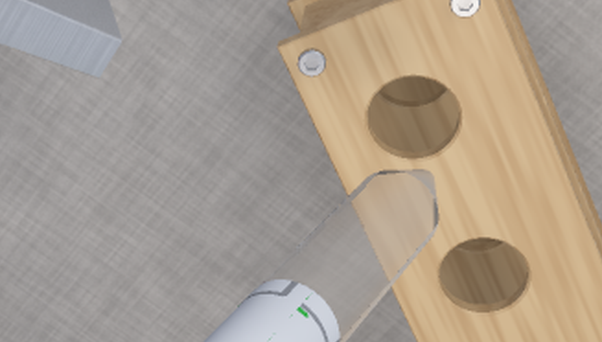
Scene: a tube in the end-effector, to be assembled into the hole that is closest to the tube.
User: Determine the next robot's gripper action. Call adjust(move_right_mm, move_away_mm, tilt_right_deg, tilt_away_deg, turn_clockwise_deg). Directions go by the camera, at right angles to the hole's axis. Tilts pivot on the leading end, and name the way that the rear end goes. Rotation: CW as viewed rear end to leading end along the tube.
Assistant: adjust(-1.9, 4.0, 21, 2, 0)
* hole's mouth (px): (412, 119)
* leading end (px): (424, 179)
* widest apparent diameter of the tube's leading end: 21 px
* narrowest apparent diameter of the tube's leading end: 18 px
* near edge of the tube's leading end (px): (424, 169)
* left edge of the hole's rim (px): (366, 120)
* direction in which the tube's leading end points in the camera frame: [0.54, -0.40, 0.74]
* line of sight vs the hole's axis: 23.9°
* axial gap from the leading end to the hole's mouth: 36.1 mm
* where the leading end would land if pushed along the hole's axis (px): (422, 101)
